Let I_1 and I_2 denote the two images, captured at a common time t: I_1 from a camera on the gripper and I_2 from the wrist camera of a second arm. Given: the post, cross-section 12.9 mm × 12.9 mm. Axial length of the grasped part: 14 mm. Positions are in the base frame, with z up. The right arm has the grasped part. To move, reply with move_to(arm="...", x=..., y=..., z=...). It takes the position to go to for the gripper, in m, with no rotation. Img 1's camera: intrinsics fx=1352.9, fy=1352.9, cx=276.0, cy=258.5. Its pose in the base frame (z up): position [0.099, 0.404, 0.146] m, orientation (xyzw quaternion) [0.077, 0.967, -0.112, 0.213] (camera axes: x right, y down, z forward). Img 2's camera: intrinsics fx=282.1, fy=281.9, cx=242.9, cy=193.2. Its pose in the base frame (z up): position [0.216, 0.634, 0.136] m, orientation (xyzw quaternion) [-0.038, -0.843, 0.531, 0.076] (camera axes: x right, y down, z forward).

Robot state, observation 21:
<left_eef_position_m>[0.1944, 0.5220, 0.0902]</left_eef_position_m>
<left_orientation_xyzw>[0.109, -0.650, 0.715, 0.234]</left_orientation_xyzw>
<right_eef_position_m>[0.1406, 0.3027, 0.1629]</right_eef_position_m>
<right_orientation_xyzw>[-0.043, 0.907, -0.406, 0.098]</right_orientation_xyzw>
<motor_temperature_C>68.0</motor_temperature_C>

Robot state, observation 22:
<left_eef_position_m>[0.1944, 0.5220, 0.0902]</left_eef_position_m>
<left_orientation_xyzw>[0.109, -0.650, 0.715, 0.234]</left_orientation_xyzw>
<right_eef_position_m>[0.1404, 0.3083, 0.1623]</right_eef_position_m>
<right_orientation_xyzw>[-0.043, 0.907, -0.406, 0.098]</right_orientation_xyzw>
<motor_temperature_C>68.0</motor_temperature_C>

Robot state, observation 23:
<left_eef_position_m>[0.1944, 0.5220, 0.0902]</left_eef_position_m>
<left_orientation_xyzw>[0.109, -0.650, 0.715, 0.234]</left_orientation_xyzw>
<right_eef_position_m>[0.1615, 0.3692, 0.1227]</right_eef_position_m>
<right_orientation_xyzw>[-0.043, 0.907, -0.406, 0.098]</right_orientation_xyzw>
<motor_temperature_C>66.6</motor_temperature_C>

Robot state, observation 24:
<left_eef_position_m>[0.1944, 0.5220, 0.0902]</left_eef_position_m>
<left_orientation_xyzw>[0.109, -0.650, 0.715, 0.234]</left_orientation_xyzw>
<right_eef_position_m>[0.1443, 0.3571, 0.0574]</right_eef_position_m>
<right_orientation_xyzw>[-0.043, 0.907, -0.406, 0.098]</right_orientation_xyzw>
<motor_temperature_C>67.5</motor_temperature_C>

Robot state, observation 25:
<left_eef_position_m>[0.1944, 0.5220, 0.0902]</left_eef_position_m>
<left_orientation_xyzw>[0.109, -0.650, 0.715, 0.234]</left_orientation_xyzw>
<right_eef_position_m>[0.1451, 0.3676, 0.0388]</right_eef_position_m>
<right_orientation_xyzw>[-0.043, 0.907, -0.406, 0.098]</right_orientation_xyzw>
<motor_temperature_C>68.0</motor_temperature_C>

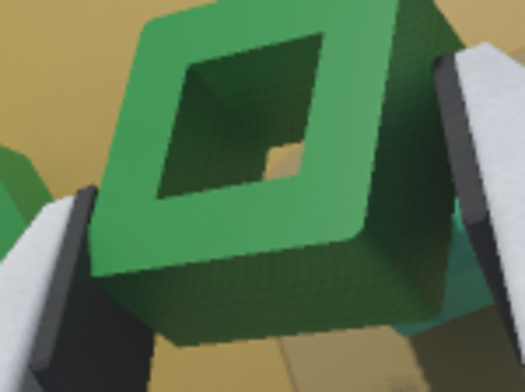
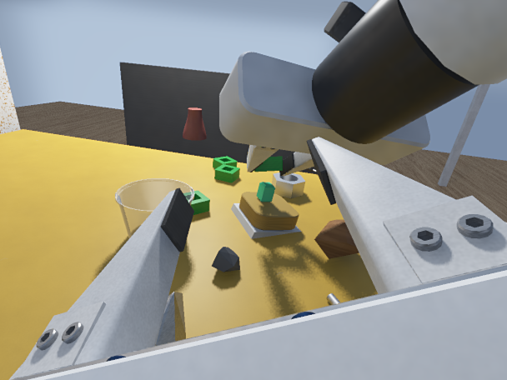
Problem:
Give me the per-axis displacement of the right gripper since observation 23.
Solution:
[-0.0164, -0.0016, -0.0839]

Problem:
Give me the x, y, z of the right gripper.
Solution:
[0.1451, 0.3676, 0.0388]
